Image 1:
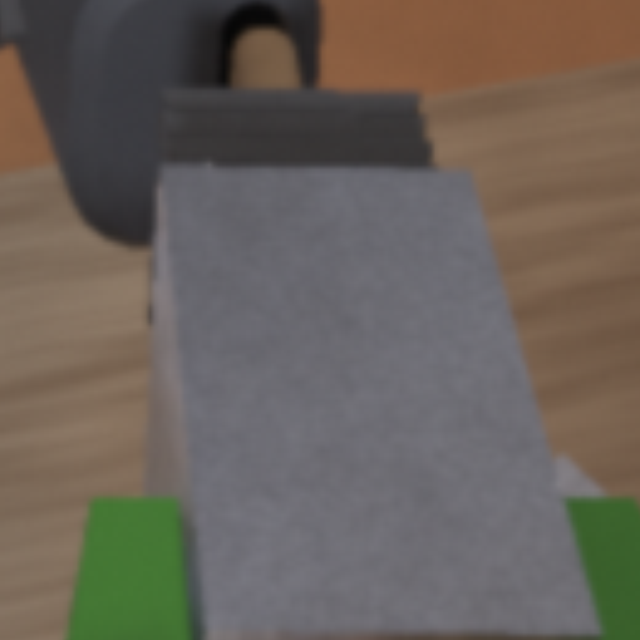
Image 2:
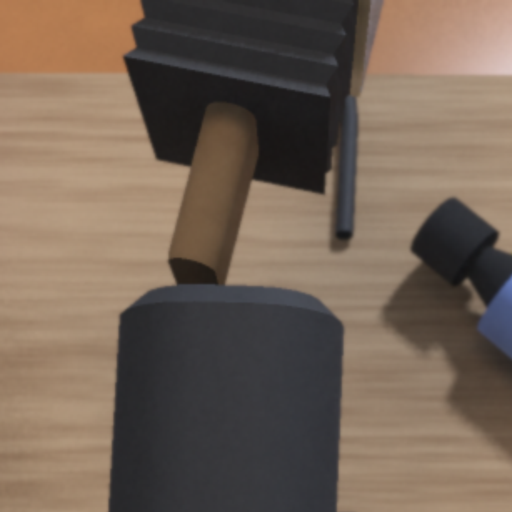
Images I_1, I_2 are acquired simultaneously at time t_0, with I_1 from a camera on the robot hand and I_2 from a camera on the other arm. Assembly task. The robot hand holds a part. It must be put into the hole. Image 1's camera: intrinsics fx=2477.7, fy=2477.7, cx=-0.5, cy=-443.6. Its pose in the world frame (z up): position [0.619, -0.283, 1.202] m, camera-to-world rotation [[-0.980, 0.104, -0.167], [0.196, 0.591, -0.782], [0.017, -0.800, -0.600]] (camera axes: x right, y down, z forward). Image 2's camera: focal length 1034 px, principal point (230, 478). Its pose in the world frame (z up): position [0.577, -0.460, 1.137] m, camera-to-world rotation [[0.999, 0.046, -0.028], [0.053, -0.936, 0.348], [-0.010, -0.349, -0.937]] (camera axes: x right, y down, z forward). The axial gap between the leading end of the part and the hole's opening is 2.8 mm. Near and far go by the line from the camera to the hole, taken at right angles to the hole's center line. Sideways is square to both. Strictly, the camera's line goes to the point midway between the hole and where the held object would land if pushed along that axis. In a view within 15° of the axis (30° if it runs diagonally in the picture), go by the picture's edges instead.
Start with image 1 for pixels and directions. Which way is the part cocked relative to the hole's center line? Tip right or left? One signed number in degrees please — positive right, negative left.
+11
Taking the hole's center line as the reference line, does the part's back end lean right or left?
left
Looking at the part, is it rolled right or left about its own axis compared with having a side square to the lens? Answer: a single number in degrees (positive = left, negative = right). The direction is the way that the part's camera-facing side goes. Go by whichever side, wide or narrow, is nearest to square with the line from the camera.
-11
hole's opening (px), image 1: (251, 68)
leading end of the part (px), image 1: (260, 87)
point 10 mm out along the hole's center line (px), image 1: (289, 139)
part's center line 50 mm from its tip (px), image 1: (342, 578)
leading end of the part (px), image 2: (195, 278)
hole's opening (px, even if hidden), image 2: (192, 307)
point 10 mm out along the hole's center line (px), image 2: (198, 205)
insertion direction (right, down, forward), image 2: [-0.05, 1.00, -0.08]
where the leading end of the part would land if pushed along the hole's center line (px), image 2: (193, 307)
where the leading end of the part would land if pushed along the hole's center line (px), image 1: (250, 68)
